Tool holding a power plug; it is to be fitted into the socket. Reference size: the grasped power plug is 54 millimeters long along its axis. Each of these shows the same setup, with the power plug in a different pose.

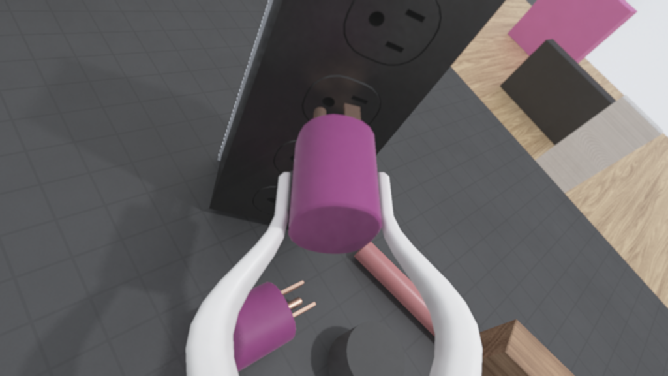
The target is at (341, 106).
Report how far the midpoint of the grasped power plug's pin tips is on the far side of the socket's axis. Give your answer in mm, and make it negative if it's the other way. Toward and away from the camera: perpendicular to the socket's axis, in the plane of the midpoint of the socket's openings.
-1.4
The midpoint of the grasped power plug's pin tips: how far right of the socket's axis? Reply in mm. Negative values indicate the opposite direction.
-2.9
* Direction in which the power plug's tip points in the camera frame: [0.00, -0.81, 0.59]

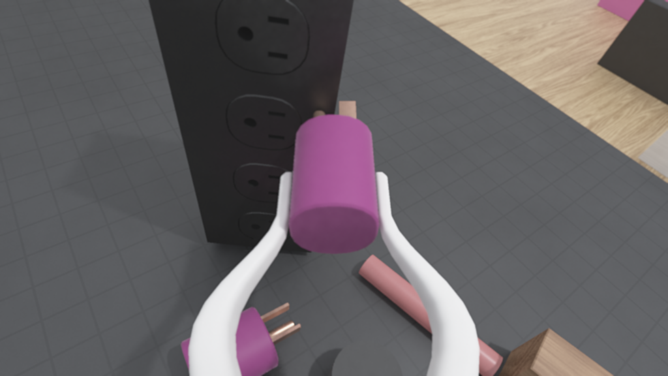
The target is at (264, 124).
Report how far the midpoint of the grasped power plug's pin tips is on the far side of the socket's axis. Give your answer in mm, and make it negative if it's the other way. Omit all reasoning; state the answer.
-12.3
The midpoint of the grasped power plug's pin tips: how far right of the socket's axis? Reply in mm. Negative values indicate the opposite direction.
+27.5
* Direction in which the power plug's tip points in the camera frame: [0.00, -0.81, 0.59]

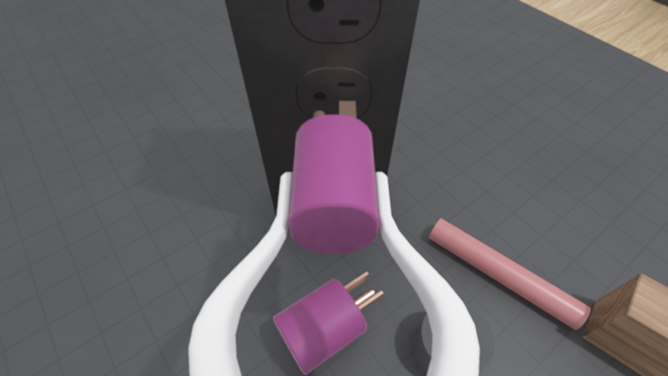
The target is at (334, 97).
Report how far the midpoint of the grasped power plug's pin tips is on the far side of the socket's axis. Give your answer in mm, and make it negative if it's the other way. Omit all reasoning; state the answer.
0.0
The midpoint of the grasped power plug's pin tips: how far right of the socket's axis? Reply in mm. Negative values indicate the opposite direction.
0.0
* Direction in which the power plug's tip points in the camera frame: [0.00, -0.81, 0.59]

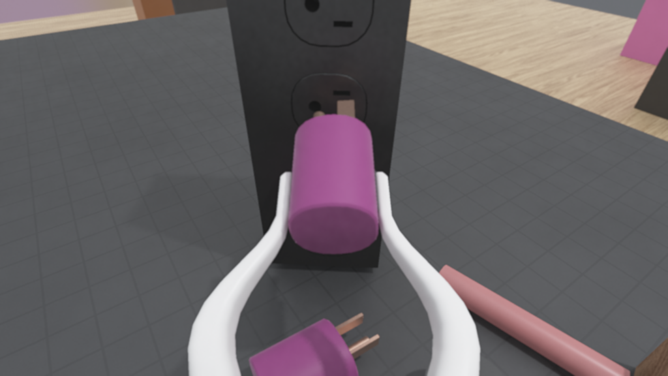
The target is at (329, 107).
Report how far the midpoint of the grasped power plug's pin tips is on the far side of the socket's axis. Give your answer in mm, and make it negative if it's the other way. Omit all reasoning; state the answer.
-0.3
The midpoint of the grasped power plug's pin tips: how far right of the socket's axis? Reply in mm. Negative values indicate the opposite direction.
+2.3
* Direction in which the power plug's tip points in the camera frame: [0.00, -0.81, 0.59]

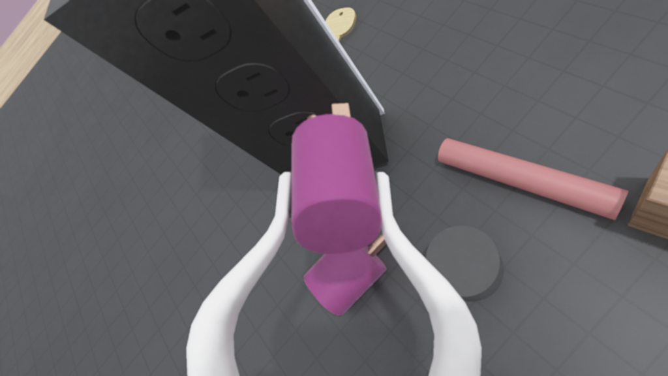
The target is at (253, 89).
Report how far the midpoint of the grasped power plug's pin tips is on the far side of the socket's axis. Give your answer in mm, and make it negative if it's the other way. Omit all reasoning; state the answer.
-9.5
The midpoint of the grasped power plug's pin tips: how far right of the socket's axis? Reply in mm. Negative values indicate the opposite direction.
+30.7
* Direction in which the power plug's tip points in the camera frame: [-0.07, -0.76, 0.64]

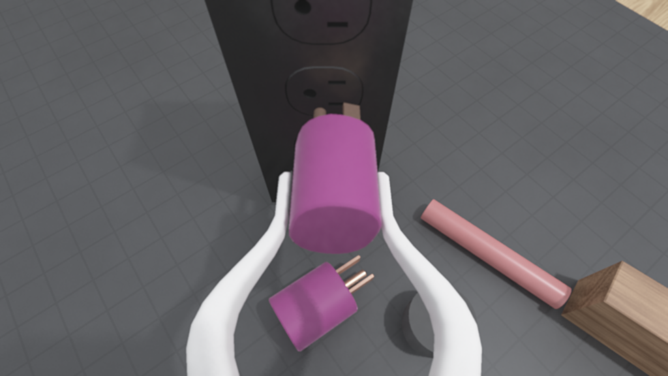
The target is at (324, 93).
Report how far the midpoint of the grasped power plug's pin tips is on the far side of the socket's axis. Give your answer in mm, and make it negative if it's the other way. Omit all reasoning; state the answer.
+2.2
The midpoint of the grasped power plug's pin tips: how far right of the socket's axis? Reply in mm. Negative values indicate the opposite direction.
+4.1
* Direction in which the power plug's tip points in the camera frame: [0.00, -0.81, 0.59]

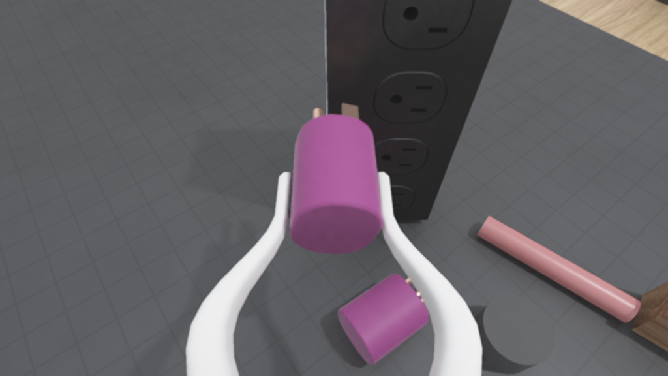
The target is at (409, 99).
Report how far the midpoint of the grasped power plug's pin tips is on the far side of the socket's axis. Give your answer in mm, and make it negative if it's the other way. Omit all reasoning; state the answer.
-11.0
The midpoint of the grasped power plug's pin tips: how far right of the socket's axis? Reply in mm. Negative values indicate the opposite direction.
-32.5
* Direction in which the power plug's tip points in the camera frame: [-0.02, -0.80, 0.60]

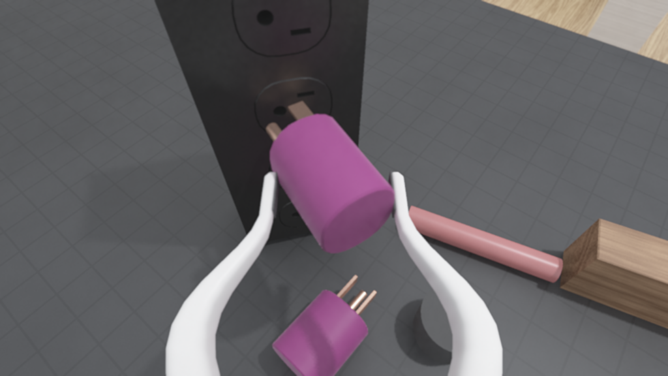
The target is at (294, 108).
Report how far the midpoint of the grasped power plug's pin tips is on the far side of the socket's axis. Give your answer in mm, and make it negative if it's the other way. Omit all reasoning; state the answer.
+0.1
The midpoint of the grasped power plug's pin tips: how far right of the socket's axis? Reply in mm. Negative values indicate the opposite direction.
-5.1
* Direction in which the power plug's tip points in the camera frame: [-0.51, -0.69, 0.50]
